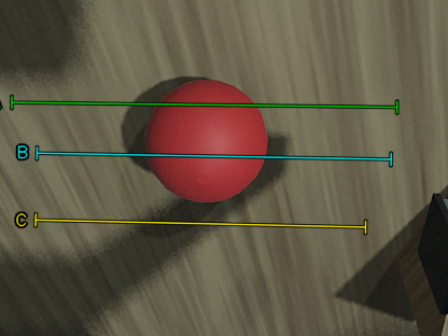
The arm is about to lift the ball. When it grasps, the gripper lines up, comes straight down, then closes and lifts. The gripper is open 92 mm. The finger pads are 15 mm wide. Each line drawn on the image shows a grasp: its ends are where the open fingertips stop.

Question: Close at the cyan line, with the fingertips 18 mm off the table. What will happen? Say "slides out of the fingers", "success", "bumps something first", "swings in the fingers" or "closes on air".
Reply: success
